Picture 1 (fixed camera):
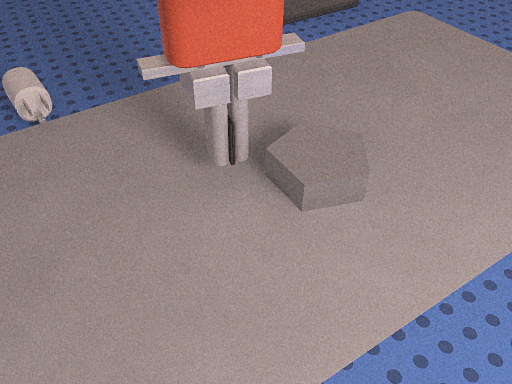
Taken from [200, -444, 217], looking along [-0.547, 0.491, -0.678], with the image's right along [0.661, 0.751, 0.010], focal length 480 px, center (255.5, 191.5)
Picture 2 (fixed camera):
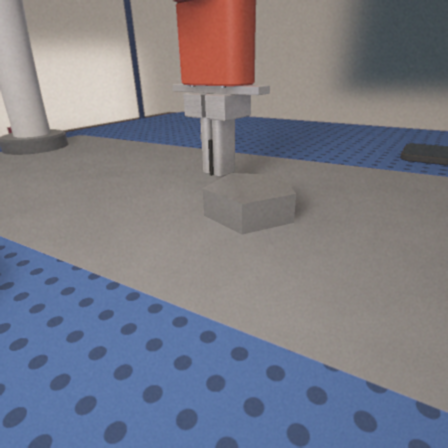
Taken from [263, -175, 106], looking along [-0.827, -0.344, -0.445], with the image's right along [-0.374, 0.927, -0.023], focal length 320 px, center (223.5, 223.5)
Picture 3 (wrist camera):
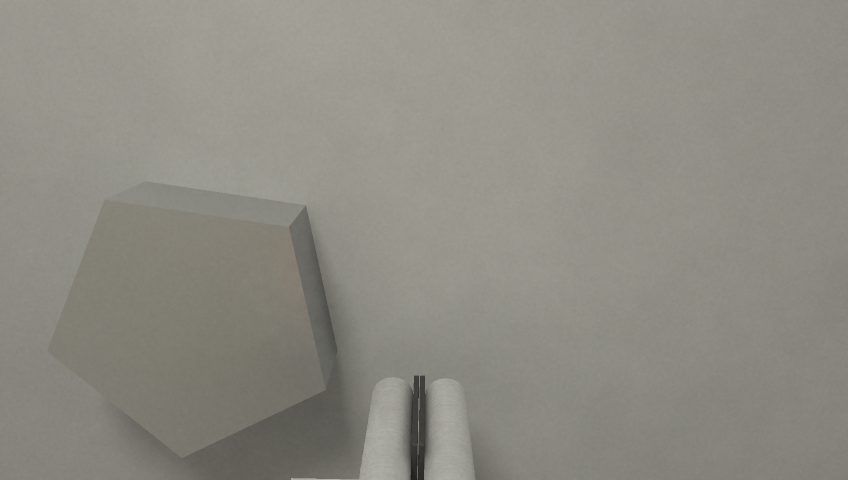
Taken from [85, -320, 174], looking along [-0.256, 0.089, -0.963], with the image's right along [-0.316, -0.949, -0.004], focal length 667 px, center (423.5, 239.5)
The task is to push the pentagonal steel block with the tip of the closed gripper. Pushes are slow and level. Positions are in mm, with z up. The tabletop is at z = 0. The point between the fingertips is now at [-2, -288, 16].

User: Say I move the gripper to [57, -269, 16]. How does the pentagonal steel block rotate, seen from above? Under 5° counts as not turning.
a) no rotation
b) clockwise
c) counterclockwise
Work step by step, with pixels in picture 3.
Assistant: The push goes from [418, 416] to [267, 233].
In picture 3, it goes mostly up.
The center of mass is at [205, 311]. Projected to the push's height, it's at [199, 318].
The push's line passes right of the center of mass.
Pushing up, right of the center of mass, turns it counterclockwise.
Answer: c

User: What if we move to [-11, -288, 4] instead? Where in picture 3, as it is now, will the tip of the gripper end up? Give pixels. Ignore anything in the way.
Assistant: [427, 421]
